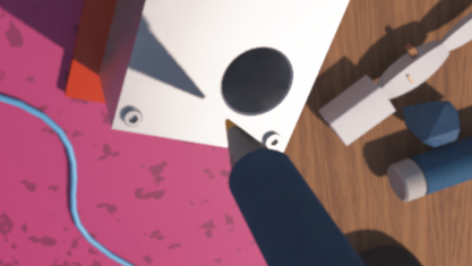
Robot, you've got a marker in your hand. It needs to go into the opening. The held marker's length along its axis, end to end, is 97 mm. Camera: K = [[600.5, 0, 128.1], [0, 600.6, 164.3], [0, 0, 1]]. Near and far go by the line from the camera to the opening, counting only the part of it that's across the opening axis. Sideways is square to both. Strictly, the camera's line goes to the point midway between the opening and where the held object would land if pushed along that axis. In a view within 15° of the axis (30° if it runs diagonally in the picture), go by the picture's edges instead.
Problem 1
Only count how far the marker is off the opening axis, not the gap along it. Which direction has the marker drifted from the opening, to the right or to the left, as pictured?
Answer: It has drifted to the left.

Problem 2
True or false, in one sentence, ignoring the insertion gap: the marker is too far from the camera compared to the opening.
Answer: True, it is too far from the camera.

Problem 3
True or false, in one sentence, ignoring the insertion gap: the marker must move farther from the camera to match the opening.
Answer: False, it must not move farther from the camera.

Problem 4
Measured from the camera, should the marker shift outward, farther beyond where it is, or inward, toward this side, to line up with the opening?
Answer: Inward
